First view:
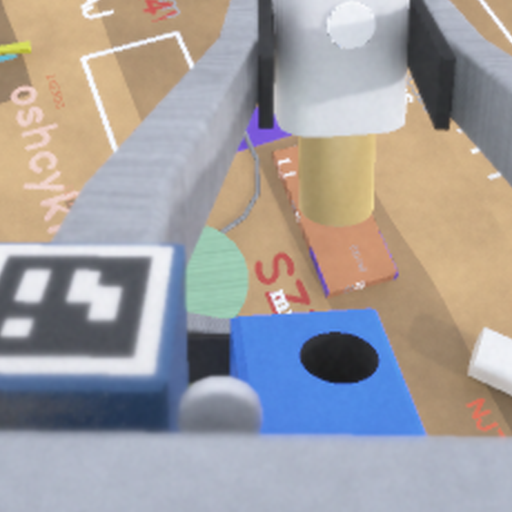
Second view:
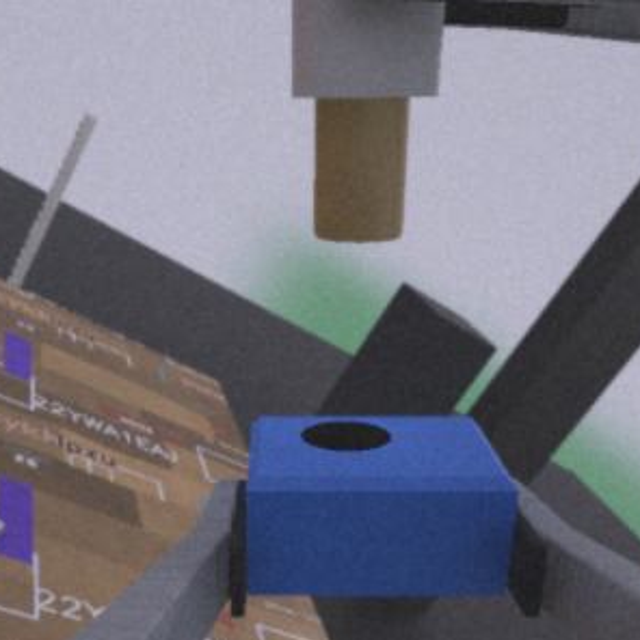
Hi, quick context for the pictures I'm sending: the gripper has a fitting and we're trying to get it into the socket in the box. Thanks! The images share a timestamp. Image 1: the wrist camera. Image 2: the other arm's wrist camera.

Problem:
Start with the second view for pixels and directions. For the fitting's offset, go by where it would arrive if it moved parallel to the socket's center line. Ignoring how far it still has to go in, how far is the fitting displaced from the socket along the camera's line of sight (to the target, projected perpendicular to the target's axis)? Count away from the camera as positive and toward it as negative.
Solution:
-1.9 mm
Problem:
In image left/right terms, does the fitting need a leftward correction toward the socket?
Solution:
Yes
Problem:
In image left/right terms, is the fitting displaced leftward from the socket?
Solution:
No
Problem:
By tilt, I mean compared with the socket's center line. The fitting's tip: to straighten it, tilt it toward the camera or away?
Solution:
Toward, by 2°.
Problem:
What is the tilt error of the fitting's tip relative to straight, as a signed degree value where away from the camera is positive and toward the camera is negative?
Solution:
+2°
